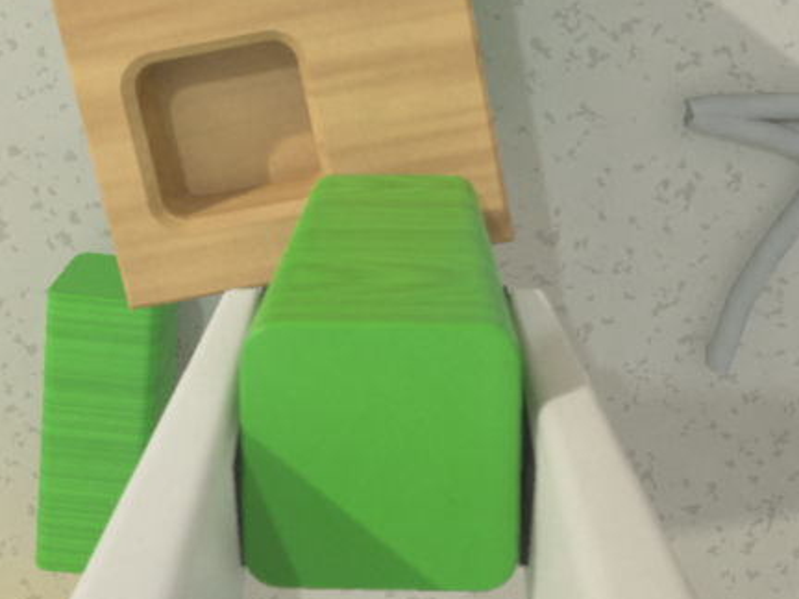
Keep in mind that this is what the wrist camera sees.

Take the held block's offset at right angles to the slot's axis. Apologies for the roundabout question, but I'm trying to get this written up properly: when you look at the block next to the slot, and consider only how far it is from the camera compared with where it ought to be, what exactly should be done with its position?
Move it closer to the camera

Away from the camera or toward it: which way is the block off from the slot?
away

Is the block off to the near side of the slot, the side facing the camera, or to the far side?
far

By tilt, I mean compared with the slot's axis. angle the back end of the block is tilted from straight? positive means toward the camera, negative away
+5°

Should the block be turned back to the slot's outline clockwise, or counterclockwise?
counterclockwise

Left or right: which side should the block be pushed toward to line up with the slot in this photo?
left

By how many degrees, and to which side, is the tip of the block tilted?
2° to the right
